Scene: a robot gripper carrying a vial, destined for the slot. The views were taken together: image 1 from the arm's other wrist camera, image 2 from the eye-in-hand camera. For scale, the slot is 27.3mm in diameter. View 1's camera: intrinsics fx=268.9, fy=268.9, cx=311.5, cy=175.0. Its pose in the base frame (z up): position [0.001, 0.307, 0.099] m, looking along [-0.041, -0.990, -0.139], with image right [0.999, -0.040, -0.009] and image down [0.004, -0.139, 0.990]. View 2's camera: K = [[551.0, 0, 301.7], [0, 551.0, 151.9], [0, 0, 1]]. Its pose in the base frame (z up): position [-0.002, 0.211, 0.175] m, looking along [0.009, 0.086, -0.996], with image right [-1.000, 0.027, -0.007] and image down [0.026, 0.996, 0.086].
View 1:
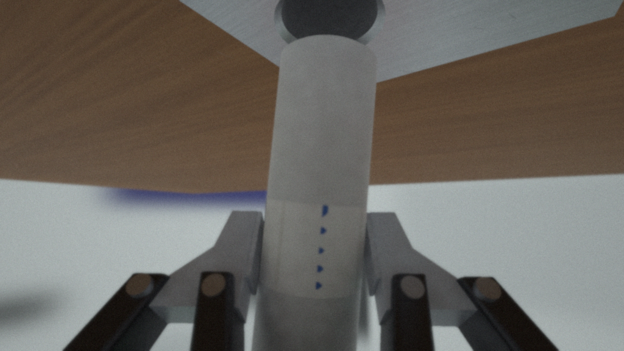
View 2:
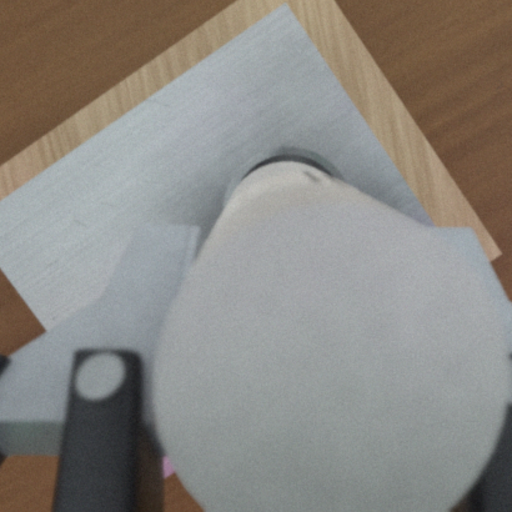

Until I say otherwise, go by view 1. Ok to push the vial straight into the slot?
Not yet. Swing the vial's tail end 5° to the right and 3° toward the viewer, pivoting on its tip. Then guide it straight in.
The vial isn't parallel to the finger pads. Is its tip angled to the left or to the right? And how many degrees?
5° right
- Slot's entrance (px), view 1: [328, 23]
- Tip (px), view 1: [328, 60]
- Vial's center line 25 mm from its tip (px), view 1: [321, 148]
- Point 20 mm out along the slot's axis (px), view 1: [328, 90]
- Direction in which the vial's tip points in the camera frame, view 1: [0.09, -0.99, 0.07]
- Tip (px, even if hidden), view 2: [286, 222]
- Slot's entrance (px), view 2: [288, 211]
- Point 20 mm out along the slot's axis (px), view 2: [285, 231]
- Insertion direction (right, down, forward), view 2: [0.01, -0.09, 1.00]
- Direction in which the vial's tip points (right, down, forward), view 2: [-0.07, -0.02, 1.00]
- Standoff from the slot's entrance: 11 mm
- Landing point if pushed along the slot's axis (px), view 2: [288, 212]
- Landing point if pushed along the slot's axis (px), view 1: [329, 23]
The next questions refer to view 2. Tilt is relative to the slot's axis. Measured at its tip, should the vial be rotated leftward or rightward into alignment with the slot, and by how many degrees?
Rightward, 5°
